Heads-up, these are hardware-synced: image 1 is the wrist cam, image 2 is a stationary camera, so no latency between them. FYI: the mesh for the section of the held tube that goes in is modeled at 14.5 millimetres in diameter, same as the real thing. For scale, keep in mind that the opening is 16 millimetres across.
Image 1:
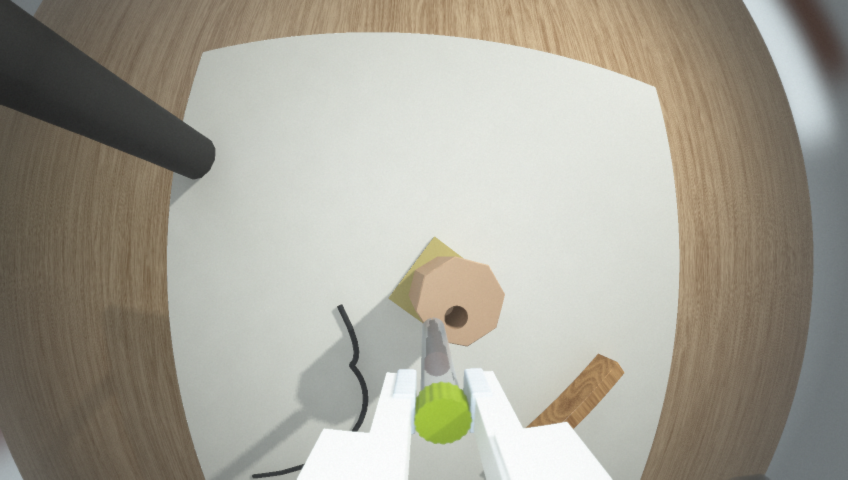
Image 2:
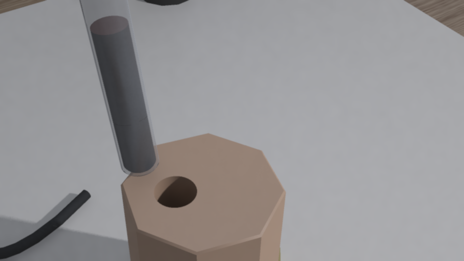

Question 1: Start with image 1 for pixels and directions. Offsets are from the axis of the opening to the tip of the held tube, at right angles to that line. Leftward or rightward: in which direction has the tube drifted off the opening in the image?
Leftward
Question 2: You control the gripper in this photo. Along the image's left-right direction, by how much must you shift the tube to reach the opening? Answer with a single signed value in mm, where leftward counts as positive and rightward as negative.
-16 mm
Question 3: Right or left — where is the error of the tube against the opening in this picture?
Left
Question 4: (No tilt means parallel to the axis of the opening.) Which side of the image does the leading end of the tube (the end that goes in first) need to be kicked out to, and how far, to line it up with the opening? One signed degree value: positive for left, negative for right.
6°
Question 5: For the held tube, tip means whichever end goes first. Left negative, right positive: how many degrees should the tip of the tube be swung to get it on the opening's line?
-6°
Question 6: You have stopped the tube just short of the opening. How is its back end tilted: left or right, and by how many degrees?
Left, 6°
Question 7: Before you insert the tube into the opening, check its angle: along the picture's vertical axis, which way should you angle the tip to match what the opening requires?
Down
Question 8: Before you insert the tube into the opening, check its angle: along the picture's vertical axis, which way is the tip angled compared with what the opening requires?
Up
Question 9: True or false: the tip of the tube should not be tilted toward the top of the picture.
True
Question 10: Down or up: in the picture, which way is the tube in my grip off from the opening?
down
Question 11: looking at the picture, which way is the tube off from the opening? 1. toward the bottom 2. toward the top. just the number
1
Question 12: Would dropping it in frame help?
No
